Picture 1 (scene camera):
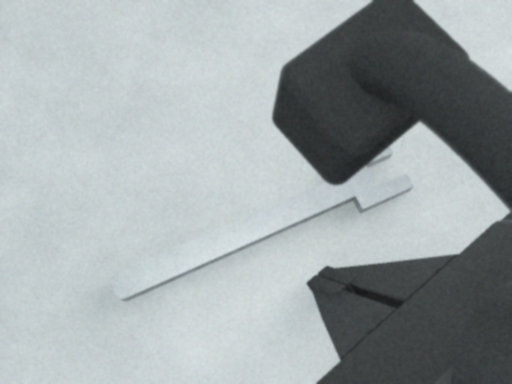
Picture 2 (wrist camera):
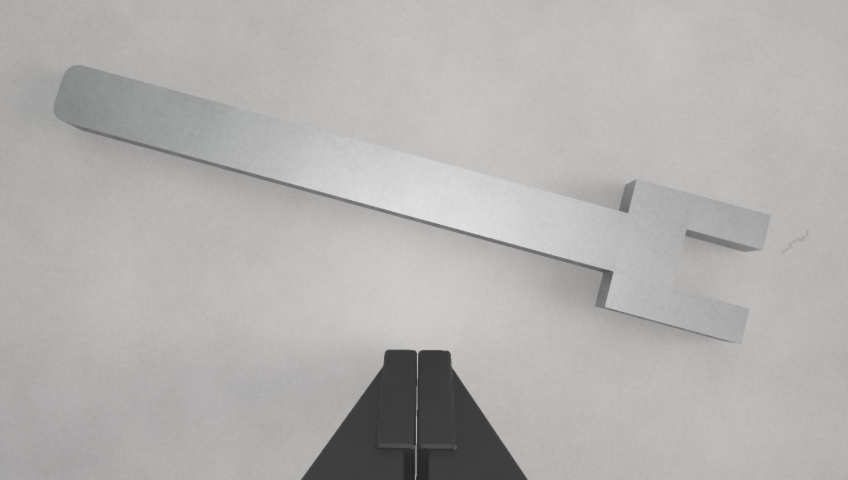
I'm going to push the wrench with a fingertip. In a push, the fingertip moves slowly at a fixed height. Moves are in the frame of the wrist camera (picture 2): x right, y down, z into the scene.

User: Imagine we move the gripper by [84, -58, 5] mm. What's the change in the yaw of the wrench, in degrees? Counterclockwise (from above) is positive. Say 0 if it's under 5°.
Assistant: 32

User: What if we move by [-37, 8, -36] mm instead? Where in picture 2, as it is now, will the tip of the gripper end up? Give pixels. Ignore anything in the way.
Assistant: [199, 468]
